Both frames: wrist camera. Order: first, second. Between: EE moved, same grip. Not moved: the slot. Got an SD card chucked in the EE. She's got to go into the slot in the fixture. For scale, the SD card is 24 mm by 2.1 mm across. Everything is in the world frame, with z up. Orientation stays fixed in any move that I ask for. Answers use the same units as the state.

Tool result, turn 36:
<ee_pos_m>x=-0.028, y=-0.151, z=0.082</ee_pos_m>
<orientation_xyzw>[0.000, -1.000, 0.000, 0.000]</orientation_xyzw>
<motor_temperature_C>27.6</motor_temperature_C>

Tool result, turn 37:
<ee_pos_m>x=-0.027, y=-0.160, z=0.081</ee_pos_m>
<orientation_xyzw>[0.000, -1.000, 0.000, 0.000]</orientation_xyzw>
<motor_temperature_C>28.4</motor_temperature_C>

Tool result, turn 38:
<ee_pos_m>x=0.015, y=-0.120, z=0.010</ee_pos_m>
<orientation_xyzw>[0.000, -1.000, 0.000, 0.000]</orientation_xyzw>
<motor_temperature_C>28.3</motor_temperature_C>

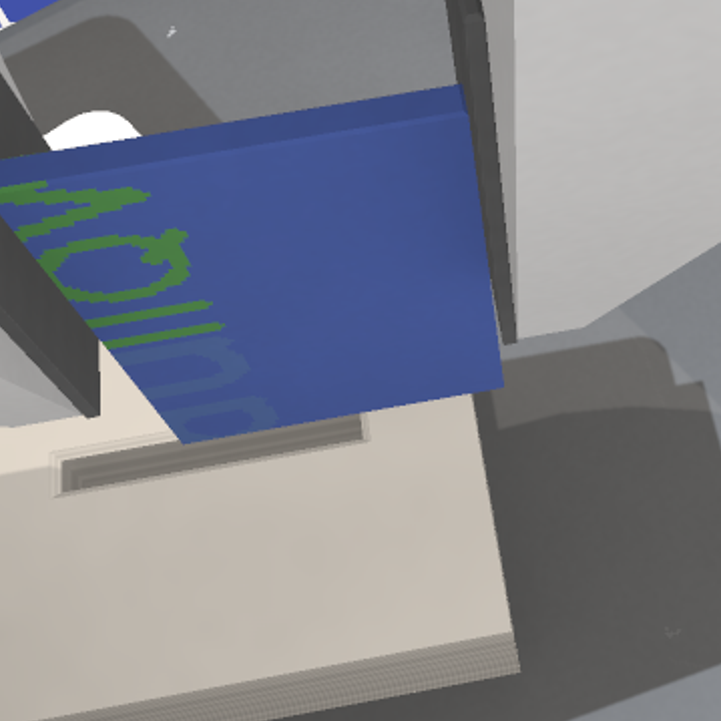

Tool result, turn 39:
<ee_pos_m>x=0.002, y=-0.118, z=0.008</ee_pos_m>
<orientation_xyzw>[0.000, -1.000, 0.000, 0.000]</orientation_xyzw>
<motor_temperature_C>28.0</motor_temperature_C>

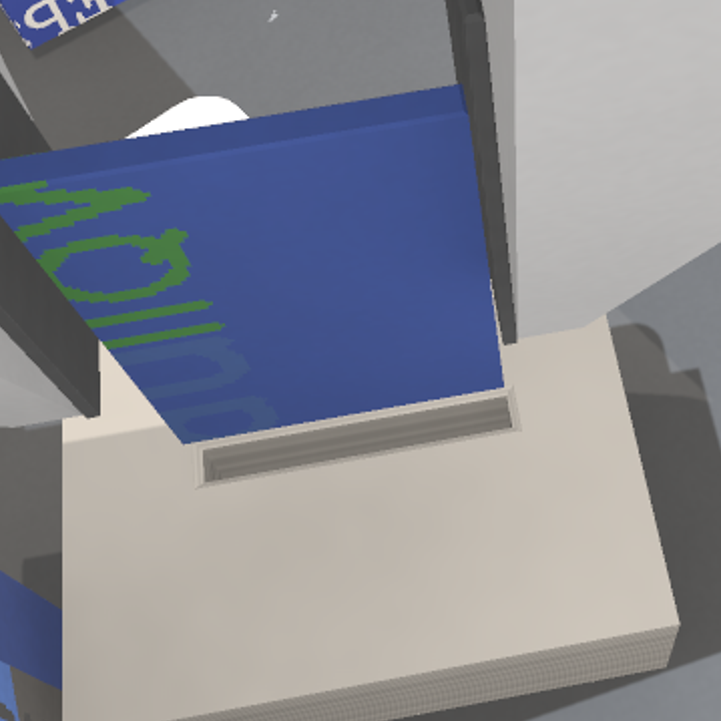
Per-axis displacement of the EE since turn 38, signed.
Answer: x=-0.013, y=0.002, z=-0.002
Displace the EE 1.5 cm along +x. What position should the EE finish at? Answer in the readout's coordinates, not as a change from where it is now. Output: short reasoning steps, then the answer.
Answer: Now at x=0.002, y=-0.118, z=0.008
Move by x=0.015, y=0.000, z=0.000
x: 0.002 + 0.015 = 0.017
y: -0.118 + 0.000 = -0.118
z: 0.008 + 0.000 = 0.008
Answer: x=0.017, y=-0.118, z=0.008
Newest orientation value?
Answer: [0.000, -1.000, 0.000, 0.000]
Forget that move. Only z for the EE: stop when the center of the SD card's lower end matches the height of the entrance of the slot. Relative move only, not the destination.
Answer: x=0.000, y=0.000, z=-0.006
